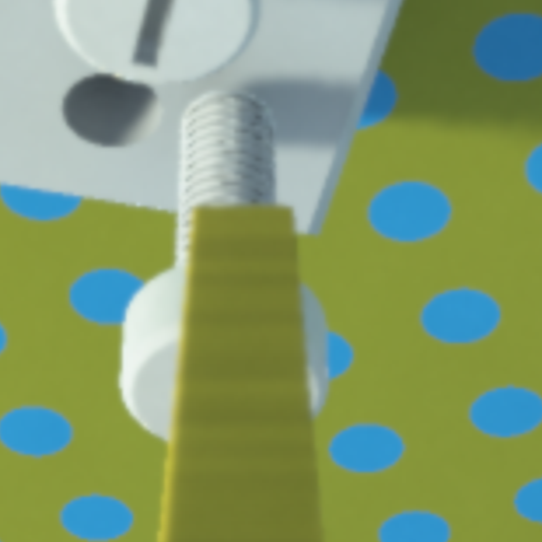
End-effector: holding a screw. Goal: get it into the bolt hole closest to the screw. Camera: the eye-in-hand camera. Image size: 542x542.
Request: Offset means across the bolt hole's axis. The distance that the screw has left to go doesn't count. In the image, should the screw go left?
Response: Yes
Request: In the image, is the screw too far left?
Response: No
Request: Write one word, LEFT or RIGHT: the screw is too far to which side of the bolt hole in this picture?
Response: RIGHT
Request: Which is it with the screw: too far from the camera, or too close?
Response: Too close to the camera, 0.6 mm.
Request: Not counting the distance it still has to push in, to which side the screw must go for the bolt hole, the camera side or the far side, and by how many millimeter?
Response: To the far side, 0.6 mm.
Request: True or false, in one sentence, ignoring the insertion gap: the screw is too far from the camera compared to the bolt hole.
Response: False, it is not too far from the camera.
